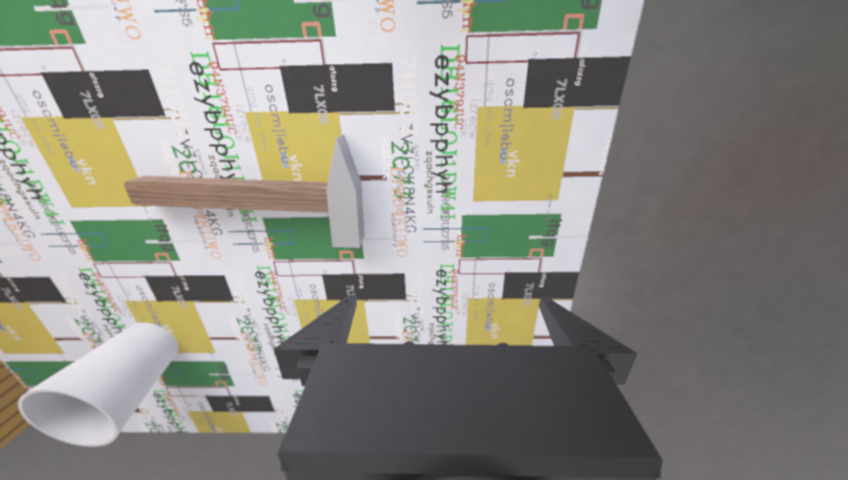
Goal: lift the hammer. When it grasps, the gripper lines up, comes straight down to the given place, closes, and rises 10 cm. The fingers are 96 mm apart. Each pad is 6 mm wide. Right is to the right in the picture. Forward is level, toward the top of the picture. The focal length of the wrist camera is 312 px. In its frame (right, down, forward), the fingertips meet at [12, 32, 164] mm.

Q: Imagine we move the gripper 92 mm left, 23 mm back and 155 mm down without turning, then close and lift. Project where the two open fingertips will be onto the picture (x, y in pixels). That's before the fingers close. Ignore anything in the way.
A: [300, 221] and [395, 222]

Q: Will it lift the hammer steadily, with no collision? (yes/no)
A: yes

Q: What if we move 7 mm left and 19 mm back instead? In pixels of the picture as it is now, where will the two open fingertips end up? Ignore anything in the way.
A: [347, 327] and [520, 329]

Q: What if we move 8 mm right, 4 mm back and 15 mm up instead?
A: [367, 324] and [564, 327]

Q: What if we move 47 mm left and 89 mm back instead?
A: [299, 407] and [444, 410]

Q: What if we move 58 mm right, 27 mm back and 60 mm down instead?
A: [456, 279] and [587, 280]
